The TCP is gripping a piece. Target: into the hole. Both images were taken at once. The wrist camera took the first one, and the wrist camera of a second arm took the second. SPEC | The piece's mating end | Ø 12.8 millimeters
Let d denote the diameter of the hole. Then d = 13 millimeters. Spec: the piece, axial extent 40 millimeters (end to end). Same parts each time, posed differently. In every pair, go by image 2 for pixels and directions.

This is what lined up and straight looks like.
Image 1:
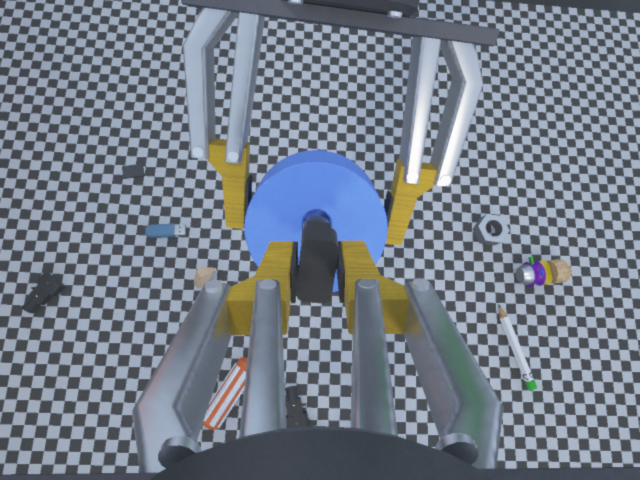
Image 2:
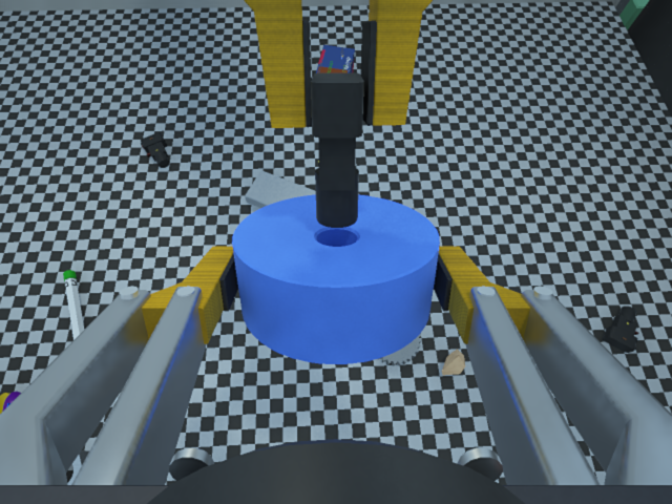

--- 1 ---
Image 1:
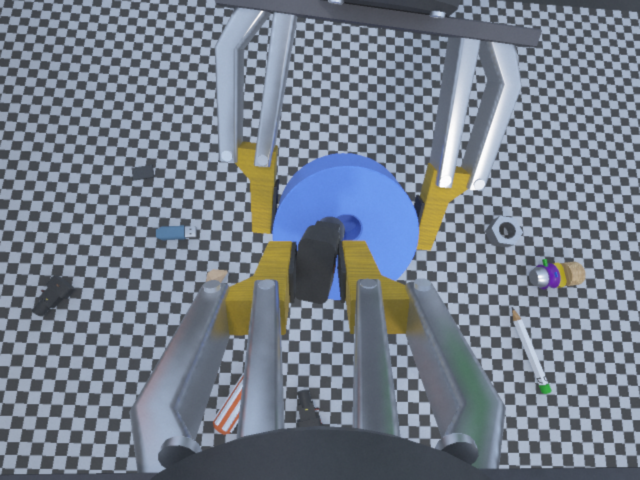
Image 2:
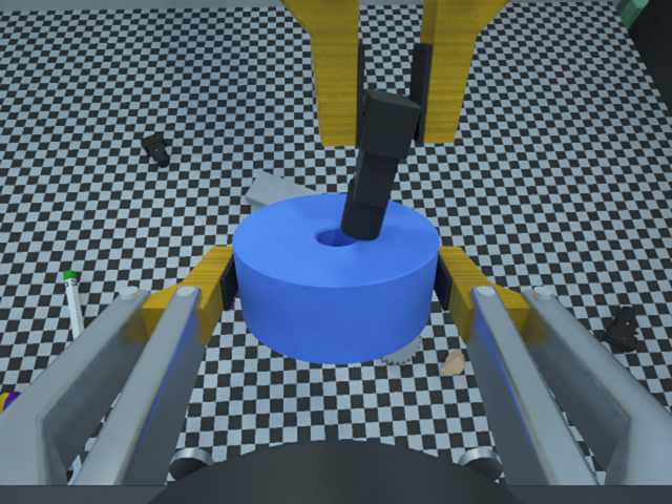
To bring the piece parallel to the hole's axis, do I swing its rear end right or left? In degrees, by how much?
11° left
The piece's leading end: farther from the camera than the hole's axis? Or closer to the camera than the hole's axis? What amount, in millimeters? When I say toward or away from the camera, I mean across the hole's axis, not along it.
1 mm farther
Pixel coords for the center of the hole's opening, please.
(336, 235)
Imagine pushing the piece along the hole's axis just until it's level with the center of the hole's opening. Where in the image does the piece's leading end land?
(359, 235)
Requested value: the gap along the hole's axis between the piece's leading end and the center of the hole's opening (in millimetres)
1

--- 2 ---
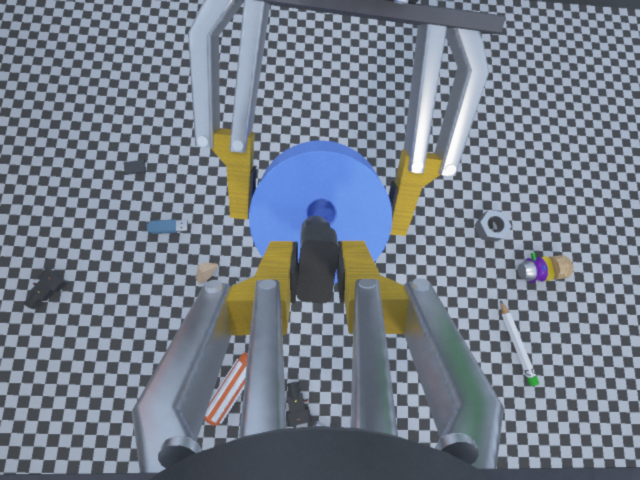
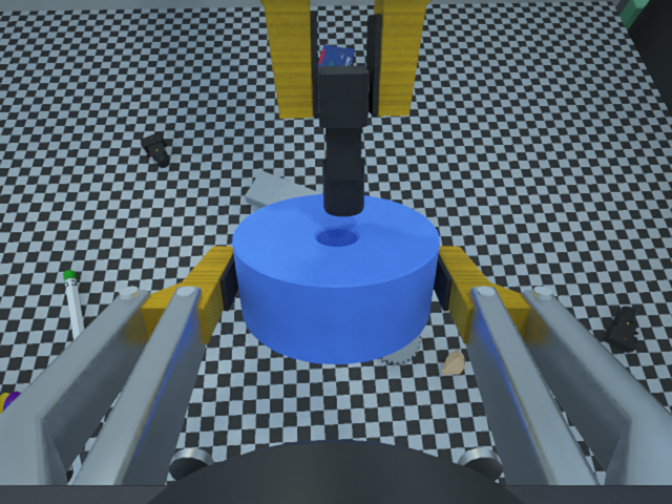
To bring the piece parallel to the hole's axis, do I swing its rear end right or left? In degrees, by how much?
1° right
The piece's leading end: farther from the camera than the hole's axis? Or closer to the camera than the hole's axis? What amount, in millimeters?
5 mm farther
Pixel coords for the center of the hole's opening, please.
(336, 235)
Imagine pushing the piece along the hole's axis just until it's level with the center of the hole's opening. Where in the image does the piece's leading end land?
(343, 229)
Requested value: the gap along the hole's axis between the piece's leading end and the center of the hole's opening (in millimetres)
7

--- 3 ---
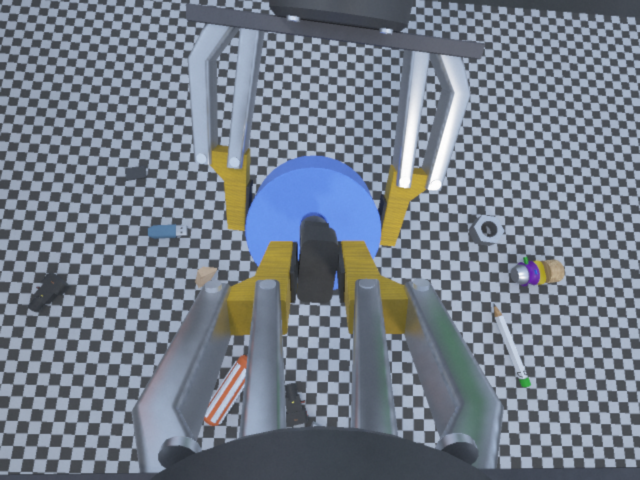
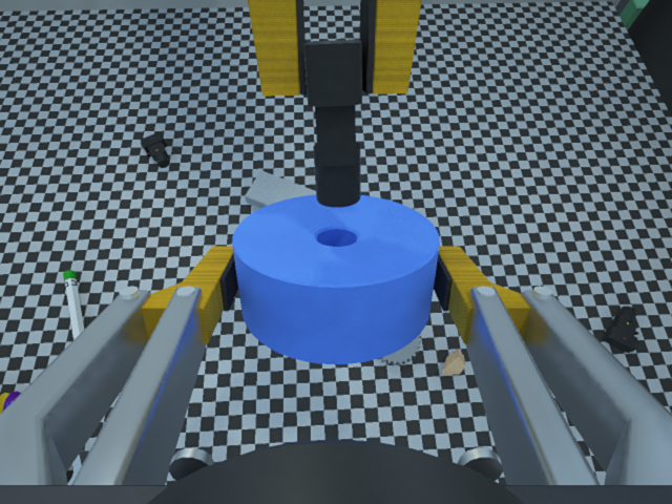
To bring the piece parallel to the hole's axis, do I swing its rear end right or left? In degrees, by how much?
2° right
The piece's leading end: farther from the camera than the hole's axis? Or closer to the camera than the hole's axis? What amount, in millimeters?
4 mm closer
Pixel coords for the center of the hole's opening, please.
(336, 235)
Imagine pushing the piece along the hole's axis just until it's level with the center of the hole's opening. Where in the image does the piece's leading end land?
(338, 242)
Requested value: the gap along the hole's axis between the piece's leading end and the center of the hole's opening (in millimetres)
14

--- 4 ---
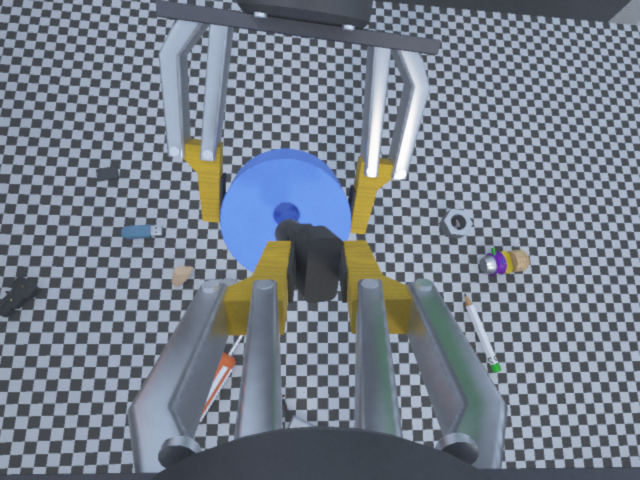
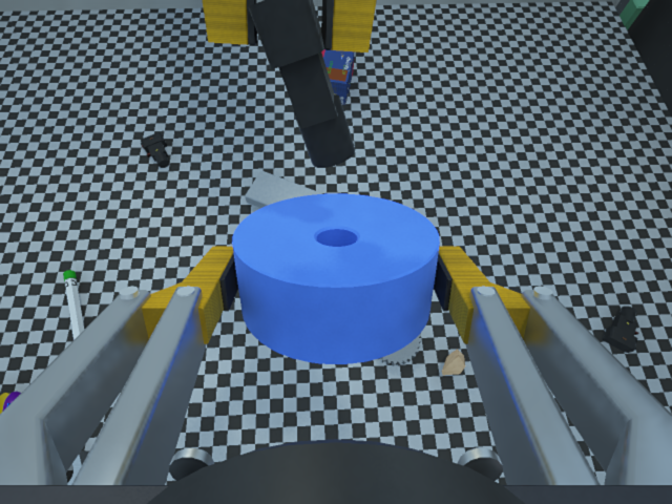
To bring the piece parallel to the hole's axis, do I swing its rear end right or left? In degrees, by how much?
18° right
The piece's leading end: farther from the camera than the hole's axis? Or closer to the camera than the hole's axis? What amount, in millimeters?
2 mm closer
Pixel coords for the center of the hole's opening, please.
(336, 235)
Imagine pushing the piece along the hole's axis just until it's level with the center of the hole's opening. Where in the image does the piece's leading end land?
(334, 238)
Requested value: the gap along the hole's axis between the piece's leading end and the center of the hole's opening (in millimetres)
25

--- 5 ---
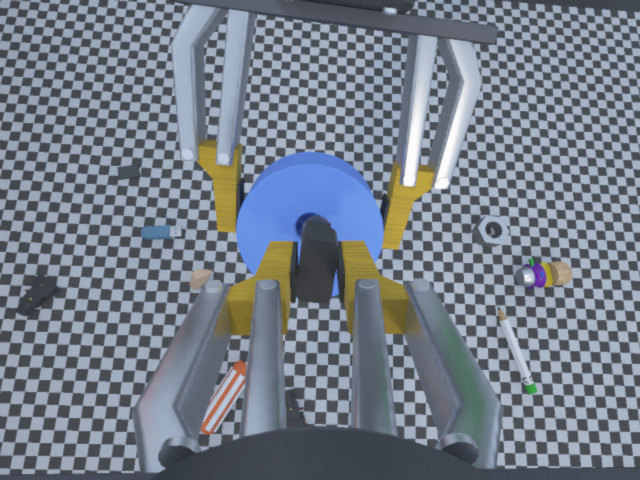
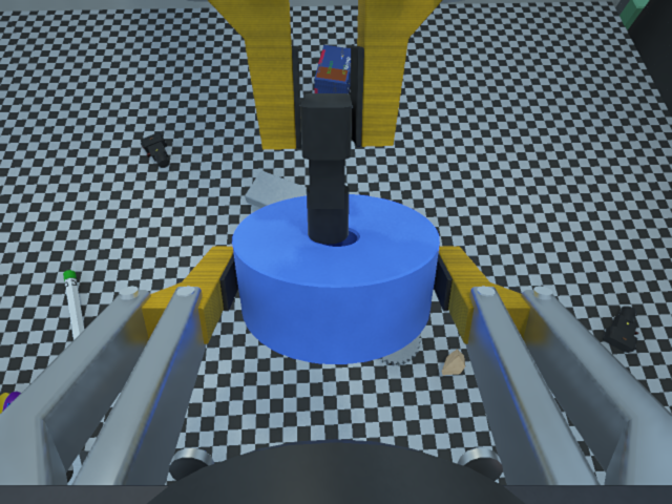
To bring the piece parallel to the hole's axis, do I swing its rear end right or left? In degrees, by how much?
0°
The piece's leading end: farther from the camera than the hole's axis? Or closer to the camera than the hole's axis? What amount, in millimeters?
0 mm
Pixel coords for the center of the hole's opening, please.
(336, 235)
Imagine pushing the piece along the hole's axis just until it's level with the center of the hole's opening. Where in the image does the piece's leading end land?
(328, 235)
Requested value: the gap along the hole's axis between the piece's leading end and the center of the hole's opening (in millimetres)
0
